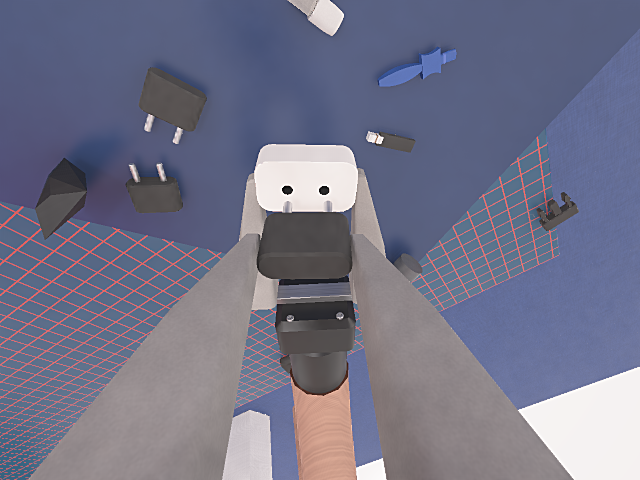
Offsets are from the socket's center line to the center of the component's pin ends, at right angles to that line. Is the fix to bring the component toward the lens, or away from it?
Away from the lens, 1.6 mm.
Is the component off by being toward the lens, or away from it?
Toward the lens, 1.6 mm.
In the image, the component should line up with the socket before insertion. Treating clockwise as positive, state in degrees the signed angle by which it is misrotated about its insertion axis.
-3.1°
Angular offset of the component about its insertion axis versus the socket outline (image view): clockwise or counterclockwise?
counterclockwise
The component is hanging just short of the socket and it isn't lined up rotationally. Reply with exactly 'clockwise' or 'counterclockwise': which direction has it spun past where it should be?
counterclockwise
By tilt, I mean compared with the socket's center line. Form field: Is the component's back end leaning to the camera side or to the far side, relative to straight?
The back end leans 1.7° to the far side.
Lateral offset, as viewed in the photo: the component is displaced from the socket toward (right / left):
Right
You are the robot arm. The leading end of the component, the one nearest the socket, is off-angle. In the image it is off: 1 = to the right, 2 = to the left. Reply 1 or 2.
1
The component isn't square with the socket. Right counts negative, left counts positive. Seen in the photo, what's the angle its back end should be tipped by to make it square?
-2.3°
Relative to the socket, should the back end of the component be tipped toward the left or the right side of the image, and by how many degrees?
Toward the right side, 2.3 degrees
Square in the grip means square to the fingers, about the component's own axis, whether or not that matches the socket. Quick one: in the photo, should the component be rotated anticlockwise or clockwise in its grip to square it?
It should be rotated clockwise in its grip.
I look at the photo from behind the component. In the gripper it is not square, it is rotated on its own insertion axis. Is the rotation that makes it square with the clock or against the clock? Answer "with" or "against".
with
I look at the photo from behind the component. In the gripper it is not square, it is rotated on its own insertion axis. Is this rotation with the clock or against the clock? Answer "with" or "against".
against
